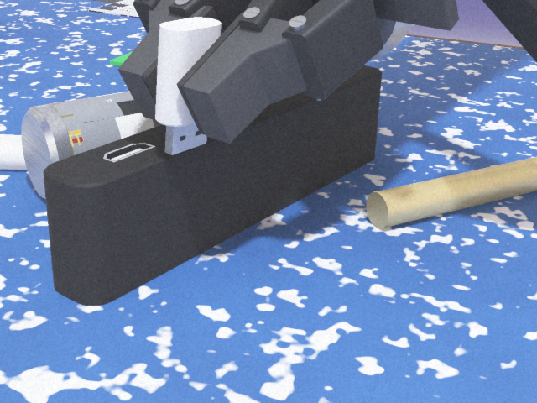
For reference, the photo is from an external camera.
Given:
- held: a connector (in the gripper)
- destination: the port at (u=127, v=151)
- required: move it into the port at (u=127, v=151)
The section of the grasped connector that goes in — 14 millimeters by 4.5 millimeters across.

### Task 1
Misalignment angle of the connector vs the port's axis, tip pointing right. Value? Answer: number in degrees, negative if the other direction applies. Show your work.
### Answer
Tip at (183, 147)
30 mm back along its center line: (189, 42)
If it were straight, that would be at (181, 41)
The difference has a component of 7.9 px right
At about 3.78 px/mm, that's 7.9 / 3.78 = 2.1 mm
Its back end leans asin(2.1 / 30) = 4° that way, so its tip points left
So: -4

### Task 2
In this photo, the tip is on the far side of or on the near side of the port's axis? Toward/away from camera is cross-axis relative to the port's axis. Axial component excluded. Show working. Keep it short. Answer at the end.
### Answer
Tip at (183, 147), port at (127, 151)
Gap along the axis ≈ 2.1 mm
Pushed straight in, it lands at (183, 154)
Its miss has a component of 4.3 px to the near side
Scale that way ≈ 1.28 px/mm
Offset = 4.3 / 1.28 = 3.4 mm
So: near side

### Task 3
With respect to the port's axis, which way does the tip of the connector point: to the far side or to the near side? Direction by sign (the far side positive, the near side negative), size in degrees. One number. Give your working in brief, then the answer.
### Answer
If it were straight, the connector would be seen about 69° from end-on
It's seen about 68° from end-on
Its back end leans 69 - 68 = 1° to the near side, so its tip points to the far side
So: 1
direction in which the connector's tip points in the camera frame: [-0.10, 0.90, 0.42]
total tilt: 4 deg
